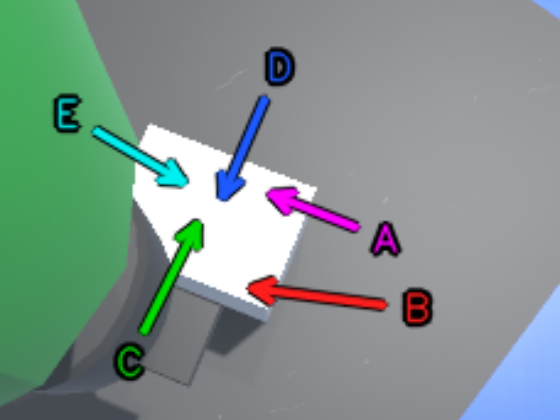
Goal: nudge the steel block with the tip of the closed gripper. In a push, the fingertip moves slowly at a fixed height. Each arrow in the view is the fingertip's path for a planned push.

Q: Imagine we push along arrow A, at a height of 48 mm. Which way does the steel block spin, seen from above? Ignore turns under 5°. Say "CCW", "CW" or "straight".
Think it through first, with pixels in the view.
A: The push goes from [355, 227] to [272, 194].
In the view, it goes mostly left.
The center of mass is at [211, 229]. Projected to the push's height, it's at [207, 216].
The push's line passes above the center of mass.
Pushing left, above the center of mass, turns it counterclockwise.
Answer: CCW
